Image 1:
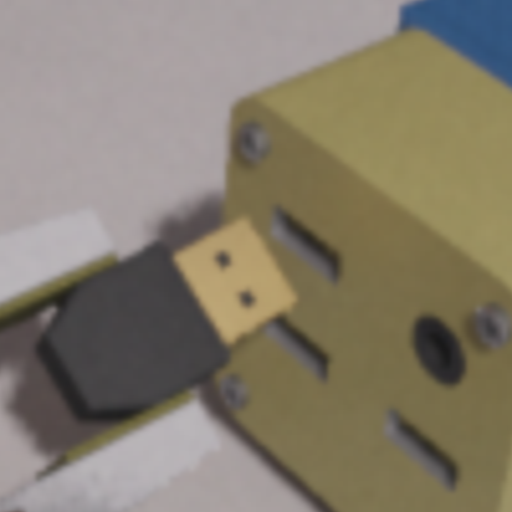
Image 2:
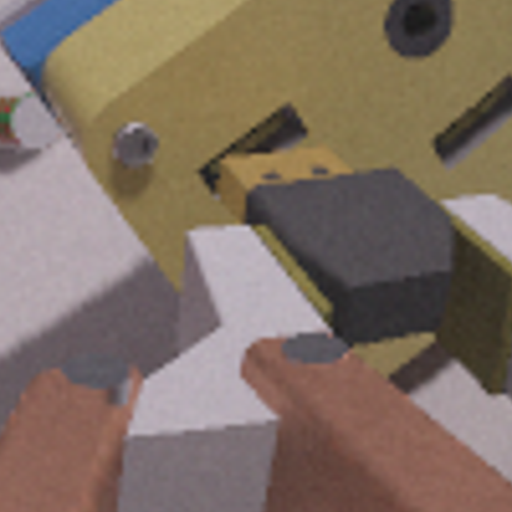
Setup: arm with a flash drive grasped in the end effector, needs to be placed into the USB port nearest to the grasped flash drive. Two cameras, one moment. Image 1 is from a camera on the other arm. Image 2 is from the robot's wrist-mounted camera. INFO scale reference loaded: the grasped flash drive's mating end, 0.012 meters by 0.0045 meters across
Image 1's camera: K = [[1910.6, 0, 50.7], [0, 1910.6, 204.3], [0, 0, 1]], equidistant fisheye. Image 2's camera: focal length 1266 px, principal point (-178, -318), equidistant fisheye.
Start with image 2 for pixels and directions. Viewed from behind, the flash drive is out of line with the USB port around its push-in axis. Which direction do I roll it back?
Counterclockwise
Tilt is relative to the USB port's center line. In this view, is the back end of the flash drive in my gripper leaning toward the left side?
No
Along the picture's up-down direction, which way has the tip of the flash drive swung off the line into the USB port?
Upward
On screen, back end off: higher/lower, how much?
Lower, 5°
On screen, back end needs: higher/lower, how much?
Higher, 5°
